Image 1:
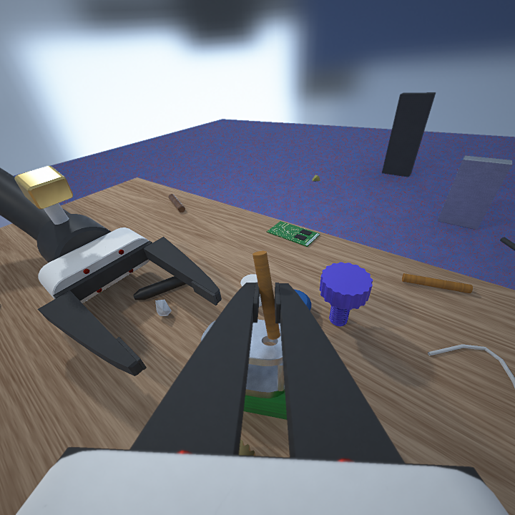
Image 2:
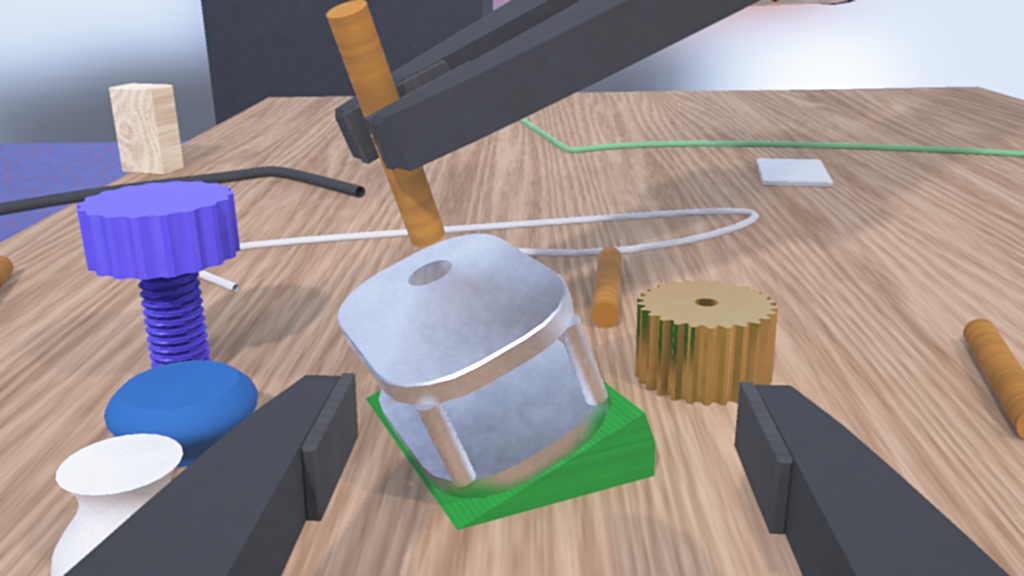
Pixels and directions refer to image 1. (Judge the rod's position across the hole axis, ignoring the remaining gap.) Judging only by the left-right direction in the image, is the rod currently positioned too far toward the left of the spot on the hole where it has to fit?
No

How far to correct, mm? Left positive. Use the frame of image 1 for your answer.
3 mm

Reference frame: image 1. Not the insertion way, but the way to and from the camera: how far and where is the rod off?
4 mm too close to the camera

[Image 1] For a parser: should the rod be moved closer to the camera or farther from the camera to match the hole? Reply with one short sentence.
It should be moved farther from the camera.

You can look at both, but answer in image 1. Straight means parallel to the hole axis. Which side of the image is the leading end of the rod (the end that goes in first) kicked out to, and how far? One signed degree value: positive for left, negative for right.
-10°

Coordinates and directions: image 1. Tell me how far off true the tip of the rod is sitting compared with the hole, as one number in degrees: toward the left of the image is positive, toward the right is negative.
-10°
